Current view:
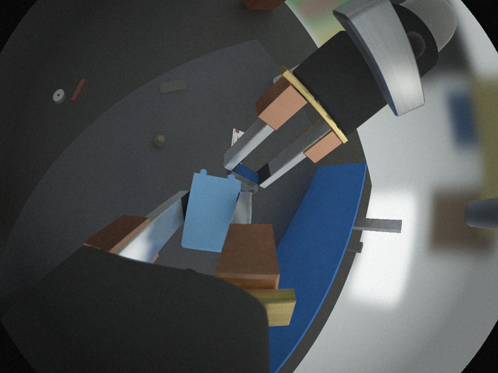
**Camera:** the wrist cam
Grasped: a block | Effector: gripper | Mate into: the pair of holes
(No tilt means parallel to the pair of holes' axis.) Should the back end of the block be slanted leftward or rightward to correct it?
It should be slanted leftward.

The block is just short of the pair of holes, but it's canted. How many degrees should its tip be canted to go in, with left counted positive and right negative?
-2°

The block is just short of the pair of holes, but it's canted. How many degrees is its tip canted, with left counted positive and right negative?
+2°

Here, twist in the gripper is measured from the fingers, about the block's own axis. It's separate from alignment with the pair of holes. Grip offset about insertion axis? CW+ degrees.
+20°

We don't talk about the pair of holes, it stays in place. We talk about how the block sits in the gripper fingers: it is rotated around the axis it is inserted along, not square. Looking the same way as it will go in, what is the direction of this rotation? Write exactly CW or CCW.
CW

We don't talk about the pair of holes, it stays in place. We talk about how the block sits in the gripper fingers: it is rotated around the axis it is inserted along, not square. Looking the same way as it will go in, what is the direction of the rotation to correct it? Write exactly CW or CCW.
CCW

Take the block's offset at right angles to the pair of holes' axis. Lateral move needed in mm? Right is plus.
24 mm

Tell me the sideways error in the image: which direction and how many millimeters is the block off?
Left, 24 mm

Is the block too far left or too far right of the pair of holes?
left

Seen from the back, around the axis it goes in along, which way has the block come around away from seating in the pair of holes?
Counterclockwise

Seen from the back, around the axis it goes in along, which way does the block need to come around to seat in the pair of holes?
Clockwise

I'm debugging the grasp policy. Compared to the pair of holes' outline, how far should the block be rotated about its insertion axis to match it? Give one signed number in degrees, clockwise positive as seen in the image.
23°

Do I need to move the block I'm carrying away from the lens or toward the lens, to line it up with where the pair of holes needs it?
I need to move it away from the lens.

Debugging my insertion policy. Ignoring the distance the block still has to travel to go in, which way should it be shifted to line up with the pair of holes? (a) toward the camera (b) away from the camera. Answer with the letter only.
b
